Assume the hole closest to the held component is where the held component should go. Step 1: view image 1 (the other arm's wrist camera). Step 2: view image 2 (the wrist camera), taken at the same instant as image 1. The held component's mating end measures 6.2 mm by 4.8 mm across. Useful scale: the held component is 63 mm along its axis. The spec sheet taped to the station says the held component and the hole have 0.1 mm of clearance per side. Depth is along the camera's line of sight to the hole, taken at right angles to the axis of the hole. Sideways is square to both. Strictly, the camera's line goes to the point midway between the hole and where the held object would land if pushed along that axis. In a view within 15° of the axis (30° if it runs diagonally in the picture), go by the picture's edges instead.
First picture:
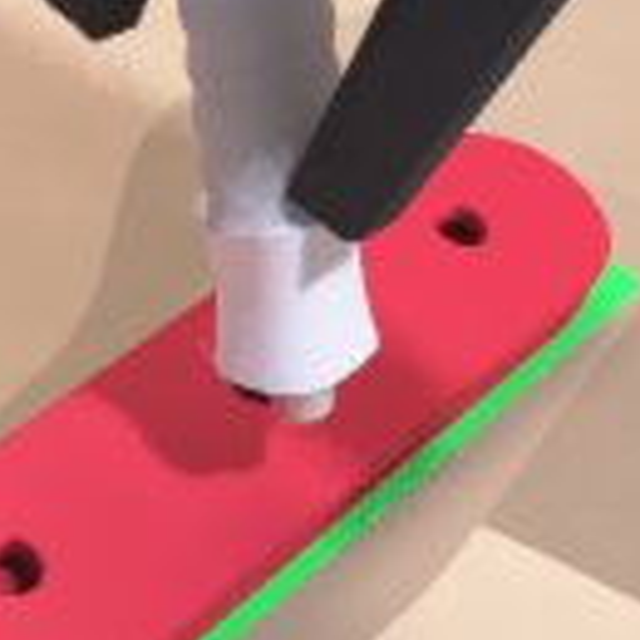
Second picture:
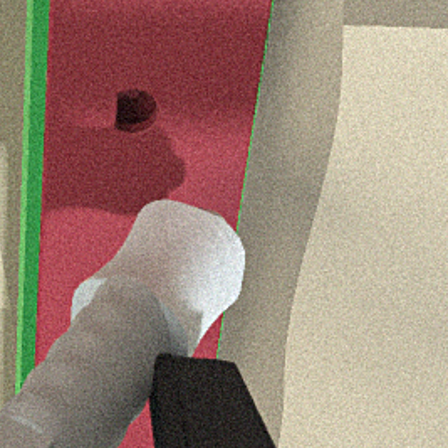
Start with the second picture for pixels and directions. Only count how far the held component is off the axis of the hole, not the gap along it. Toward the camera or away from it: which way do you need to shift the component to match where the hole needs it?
Toward
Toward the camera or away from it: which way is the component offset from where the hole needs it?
Away
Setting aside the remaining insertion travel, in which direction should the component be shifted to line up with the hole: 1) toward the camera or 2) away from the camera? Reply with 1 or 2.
1
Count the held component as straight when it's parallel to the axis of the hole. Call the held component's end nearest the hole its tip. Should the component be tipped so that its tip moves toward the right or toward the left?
Its tip should move toward the left.
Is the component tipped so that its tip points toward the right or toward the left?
Its tip points toward the right.
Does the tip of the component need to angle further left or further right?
Further left
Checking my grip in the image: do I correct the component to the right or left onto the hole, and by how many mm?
Left, 7 mm
